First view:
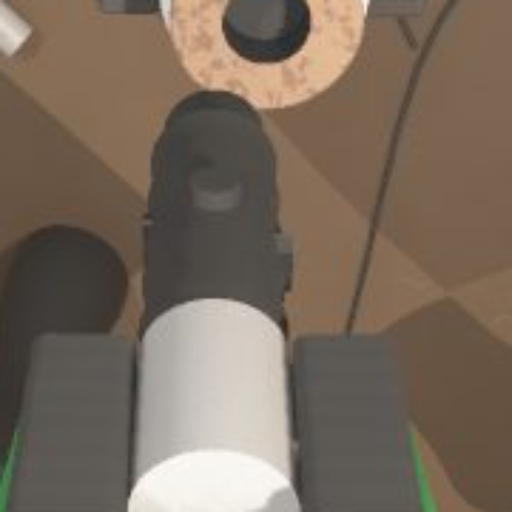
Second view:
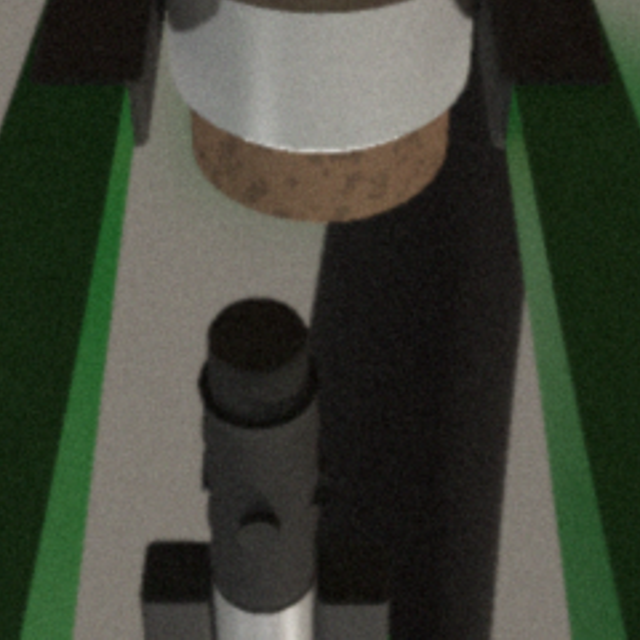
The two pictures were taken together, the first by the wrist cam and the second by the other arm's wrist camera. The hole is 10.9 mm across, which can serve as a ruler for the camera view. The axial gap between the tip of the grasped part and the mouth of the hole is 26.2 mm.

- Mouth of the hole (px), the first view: (266, 23)
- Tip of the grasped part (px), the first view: (213, 132)
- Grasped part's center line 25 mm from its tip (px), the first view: (213, 264)
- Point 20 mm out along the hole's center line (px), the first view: (272, 100)
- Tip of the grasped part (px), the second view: (257, 332)
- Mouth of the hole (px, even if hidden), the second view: (319, 138)
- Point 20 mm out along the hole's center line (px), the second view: (318, 293)
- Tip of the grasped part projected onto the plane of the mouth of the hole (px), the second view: (250, 134)
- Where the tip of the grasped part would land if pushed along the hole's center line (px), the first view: (213, 27)

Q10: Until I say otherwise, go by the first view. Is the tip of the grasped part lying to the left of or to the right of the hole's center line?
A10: Left

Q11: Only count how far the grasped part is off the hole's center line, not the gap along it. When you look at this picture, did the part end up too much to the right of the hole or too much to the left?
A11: left

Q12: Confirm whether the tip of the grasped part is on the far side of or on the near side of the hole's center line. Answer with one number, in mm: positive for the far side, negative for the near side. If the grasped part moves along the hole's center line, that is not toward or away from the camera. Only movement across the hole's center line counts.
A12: 0

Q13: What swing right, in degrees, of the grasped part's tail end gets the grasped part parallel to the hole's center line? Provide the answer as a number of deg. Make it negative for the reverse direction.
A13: 0
